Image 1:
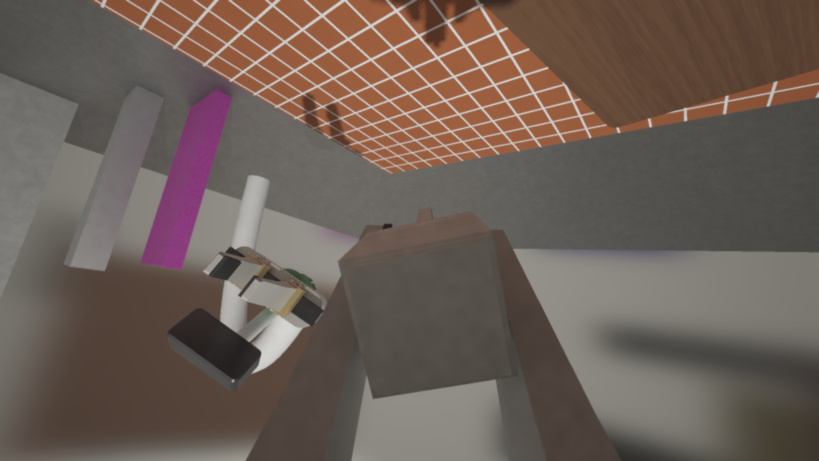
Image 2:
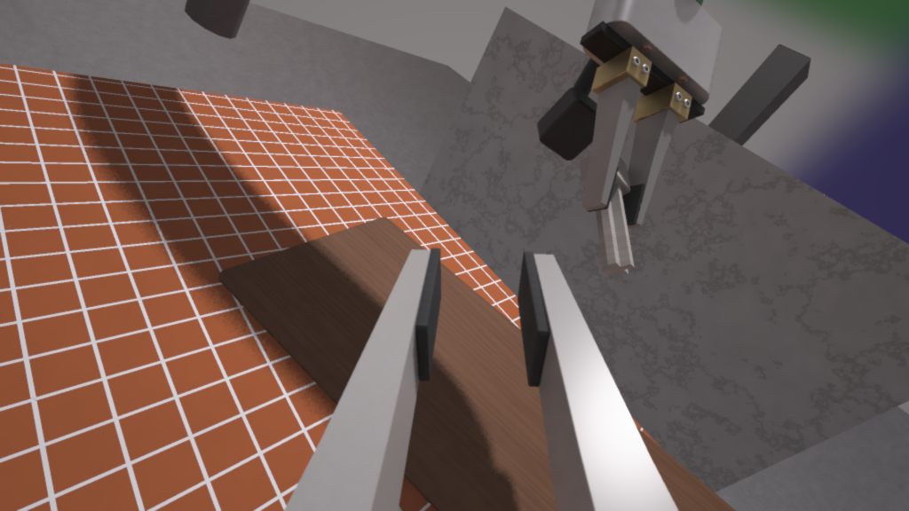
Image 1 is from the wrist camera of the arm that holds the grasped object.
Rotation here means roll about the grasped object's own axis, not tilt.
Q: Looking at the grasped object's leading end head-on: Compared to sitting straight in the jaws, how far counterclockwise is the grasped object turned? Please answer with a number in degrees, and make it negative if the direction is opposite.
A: -14

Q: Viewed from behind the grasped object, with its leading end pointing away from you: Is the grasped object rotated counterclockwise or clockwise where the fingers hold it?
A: counterclockwise

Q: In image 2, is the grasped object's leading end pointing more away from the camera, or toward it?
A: toward

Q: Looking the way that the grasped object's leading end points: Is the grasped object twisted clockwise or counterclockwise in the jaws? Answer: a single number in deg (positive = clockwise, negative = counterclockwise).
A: -14
